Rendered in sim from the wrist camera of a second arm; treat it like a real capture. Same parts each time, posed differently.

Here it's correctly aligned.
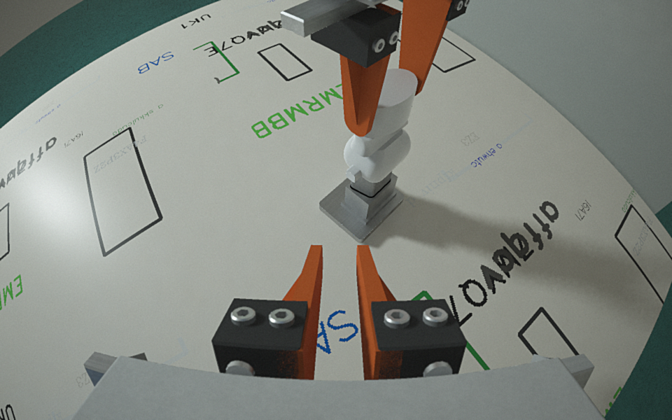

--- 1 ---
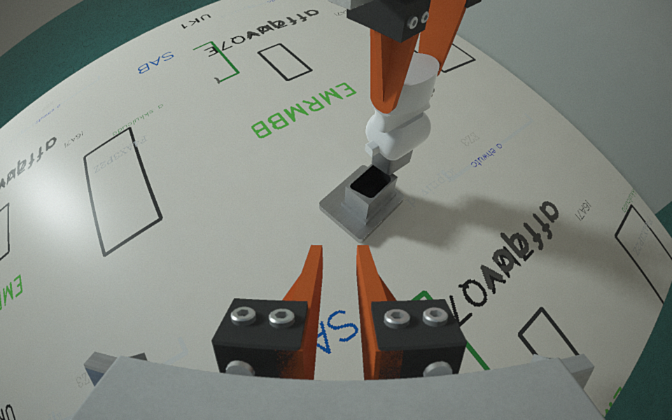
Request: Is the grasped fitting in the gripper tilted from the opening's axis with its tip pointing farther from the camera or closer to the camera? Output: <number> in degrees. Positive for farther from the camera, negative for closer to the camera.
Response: 2
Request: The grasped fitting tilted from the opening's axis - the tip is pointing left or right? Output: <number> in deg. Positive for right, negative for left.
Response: 1
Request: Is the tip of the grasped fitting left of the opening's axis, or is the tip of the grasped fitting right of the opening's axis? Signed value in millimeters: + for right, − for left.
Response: 11.1
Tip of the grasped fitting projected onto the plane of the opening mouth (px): [391, 163]
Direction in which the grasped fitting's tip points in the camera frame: [0.02, 0.47, 0.88]

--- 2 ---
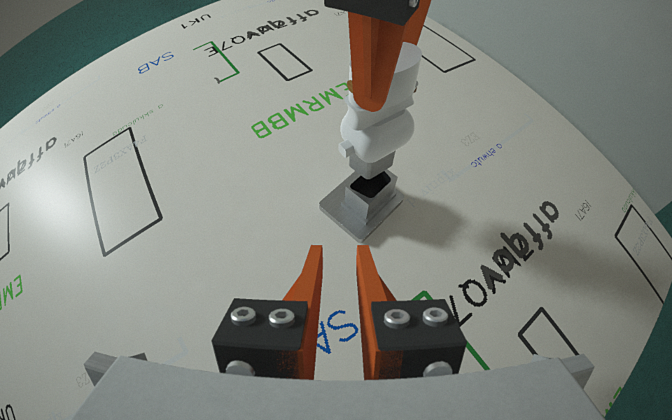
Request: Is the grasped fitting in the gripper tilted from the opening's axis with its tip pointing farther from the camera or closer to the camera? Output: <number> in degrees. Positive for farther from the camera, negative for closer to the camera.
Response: 1
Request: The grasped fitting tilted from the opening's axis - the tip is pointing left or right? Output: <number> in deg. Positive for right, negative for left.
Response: 1
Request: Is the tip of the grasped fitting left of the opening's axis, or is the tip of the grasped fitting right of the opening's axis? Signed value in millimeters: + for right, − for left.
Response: -1.7
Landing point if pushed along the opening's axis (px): [370, 179]
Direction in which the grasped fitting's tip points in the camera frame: [0.00, 0.48, 0.88]

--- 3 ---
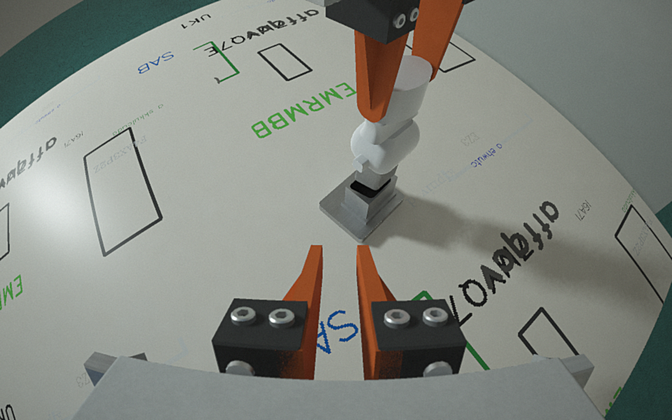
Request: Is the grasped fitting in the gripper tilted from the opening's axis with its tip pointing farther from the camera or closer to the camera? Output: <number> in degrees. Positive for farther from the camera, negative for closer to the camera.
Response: -2
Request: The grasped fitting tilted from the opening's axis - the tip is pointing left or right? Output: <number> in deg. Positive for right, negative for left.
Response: -3
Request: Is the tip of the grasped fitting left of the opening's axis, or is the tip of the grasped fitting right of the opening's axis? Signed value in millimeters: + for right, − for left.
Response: 2.1
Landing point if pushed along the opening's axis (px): [374, 183]
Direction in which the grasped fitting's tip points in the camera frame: [-0.06, 0.51, 0.86]

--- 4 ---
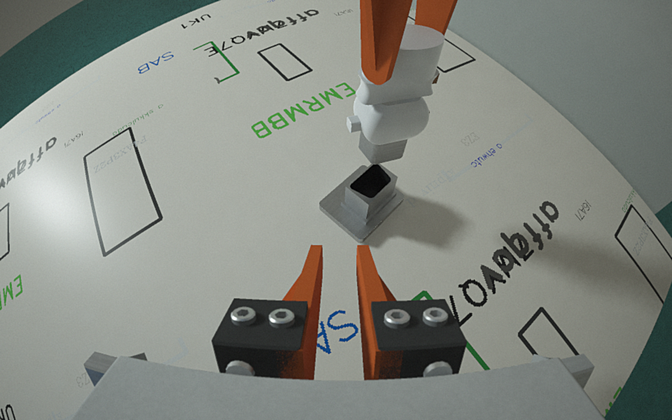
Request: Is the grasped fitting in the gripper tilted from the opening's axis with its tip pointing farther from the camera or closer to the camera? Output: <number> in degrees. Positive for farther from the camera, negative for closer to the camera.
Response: -1
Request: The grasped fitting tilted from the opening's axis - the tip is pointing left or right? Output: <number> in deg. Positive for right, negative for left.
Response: -1
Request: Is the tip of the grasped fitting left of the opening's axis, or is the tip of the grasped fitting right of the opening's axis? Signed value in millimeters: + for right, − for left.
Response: 3.2
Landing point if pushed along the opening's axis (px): [377, 176]
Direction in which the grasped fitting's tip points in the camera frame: [-0.03, 0.50, 0.87]

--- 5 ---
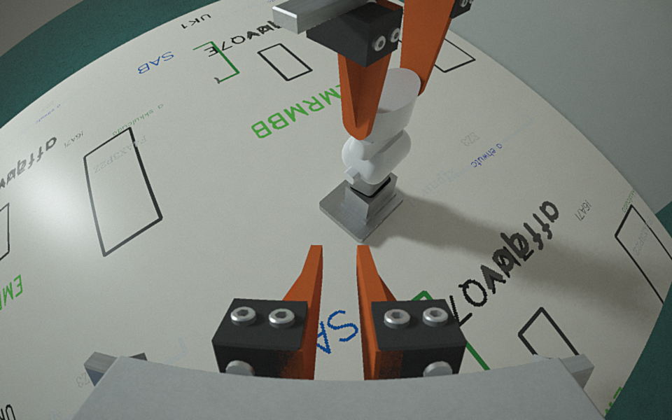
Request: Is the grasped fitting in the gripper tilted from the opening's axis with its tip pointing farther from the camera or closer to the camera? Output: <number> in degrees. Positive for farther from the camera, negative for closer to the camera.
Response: 3
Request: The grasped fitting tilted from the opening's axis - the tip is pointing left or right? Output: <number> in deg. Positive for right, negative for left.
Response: -2
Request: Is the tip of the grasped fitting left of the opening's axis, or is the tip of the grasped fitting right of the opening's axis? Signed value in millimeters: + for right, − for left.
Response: -1.5
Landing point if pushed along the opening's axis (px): [369, 184]
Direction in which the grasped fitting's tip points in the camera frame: [-0.03, 0.43, 0.90]

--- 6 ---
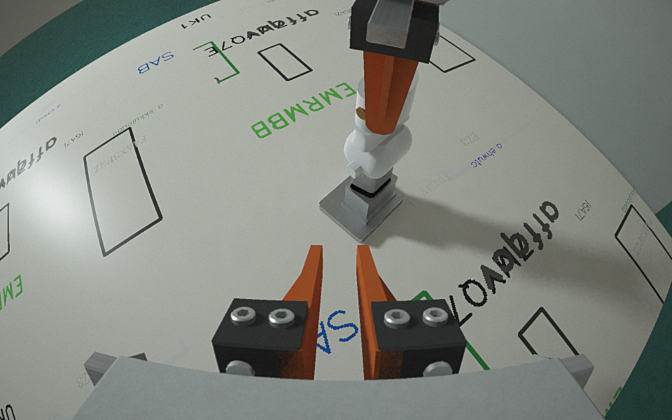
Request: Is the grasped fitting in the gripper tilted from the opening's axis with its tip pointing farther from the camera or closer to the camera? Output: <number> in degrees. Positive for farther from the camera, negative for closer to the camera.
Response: 0
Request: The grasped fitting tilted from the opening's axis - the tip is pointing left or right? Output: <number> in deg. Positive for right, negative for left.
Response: 0
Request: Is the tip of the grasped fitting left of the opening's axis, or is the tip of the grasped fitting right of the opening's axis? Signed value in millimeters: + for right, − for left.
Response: 0.1
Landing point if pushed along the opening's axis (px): [372, 181]
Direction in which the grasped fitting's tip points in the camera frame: [-0.01, 0.49, 0.87]

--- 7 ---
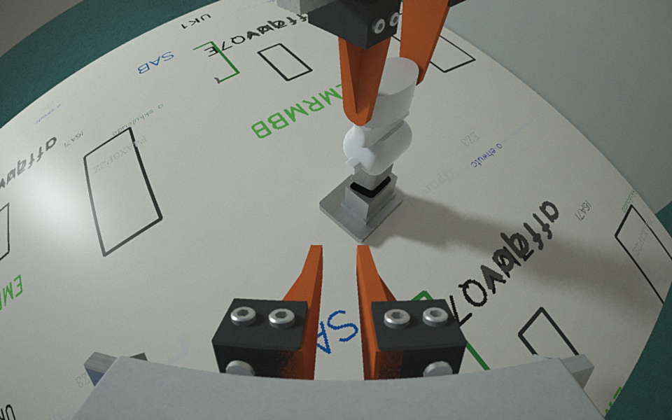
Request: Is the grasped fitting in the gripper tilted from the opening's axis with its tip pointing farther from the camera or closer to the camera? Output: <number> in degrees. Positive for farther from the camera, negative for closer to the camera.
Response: 0
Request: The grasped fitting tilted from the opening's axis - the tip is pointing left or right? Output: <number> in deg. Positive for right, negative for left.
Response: 0
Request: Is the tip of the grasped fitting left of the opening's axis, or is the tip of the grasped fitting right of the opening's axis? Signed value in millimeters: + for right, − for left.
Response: -0.5
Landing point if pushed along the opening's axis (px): [371, 181]
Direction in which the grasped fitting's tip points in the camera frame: [-0.01, 0.49, 0.87]
